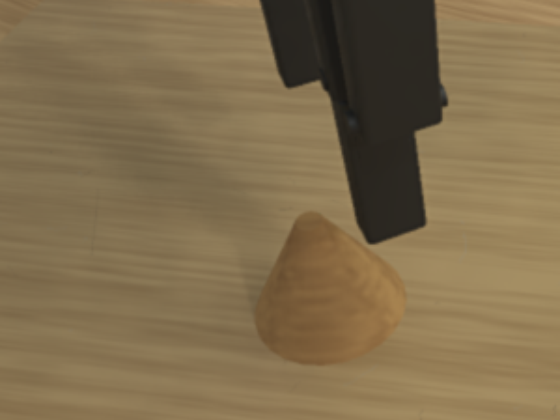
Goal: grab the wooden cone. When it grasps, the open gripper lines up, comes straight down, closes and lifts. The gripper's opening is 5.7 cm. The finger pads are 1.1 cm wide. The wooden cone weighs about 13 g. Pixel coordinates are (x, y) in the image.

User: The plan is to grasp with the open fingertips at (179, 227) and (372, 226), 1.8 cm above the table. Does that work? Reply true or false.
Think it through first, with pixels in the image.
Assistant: Way in: clear.
The fingers overlap it by 0.8 cm from their tips.
They only catch its edge, so the first finger pushes it aside.
Answer: false
